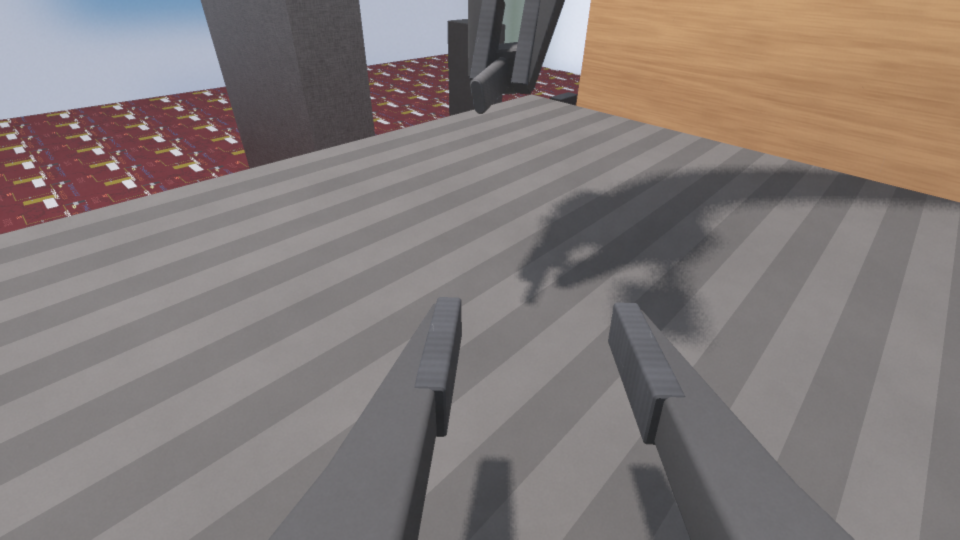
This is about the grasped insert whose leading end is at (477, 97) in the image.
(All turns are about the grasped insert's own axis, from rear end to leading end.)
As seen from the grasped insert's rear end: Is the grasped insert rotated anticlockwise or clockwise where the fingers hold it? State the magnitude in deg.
10° clockwise

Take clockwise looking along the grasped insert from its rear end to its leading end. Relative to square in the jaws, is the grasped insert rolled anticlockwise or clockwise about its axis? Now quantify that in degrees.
10° clockwise

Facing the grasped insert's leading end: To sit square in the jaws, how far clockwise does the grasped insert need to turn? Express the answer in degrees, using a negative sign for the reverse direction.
10
